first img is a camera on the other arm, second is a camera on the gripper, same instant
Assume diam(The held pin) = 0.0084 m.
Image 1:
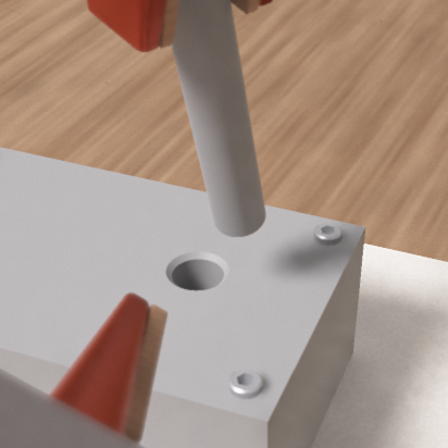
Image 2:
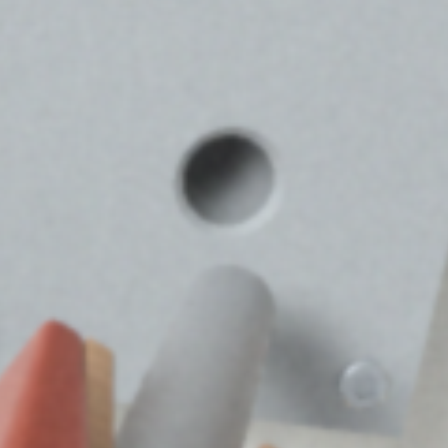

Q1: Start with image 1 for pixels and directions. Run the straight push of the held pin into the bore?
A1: No. Tilt the held pin's tail end 8 degrees to the right and 15 degrees further from the camera, pivoting on its leading end. Move the held pin 7.1 mm to the left and 4.5 mm further from the camera. Then guide it straight in.
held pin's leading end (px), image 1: (239, 216)
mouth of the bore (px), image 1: (197, 270)
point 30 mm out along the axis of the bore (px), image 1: (190, 111)
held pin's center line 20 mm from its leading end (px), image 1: (221, 124)
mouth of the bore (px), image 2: (230, 183)
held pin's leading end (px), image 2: (228, 310)
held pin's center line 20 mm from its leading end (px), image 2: (205, 374)
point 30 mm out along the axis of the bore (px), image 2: (306, 277)
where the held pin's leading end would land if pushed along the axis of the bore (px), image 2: (199, 264)
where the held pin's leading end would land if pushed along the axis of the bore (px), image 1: (240, 286)
